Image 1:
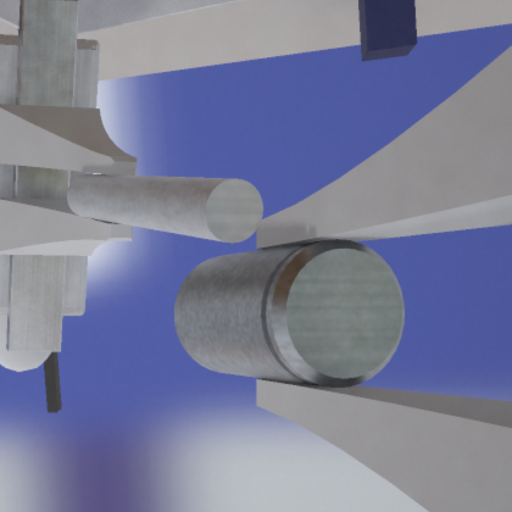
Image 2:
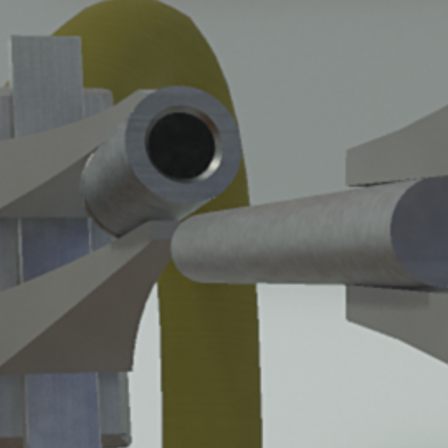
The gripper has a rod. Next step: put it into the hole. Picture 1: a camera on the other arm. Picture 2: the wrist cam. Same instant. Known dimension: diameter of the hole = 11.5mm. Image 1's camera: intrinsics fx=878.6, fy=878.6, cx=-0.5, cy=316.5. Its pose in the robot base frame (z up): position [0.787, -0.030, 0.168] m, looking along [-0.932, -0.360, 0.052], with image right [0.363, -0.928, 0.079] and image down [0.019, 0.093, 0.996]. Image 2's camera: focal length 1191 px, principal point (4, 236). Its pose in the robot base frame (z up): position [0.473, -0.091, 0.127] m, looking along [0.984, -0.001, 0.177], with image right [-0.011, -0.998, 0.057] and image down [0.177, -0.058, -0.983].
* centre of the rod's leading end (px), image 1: (234, 211)
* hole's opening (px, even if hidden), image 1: (229, 314)
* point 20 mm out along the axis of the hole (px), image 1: (180, 314)
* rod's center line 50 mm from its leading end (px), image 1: (125, 199)
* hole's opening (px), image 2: (183, 144)
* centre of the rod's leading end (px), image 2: (204, 248)
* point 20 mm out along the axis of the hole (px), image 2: (226, 107)
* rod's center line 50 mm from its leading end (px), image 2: (334, 239)
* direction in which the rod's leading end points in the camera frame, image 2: [-0.14, 0.03, 0.99]
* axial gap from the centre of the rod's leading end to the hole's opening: 1 mm
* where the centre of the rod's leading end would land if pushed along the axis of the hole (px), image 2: (201, 250)
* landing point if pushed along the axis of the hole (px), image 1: (238, 210)
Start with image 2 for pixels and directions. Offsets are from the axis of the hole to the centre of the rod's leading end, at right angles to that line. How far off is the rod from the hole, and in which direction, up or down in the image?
18 mm down
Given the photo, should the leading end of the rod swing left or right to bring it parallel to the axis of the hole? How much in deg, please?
left, 1°
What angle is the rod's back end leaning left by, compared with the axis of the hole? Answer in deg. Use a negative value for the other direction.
1
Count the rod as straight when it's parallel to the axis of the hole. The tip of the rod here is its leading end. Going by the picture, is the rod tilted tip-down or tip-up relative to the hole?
tip-up
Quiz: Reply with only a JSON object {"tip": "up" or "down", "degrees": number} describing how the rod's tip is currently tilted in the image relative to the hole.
{"tip": "up", "degrees": 10}
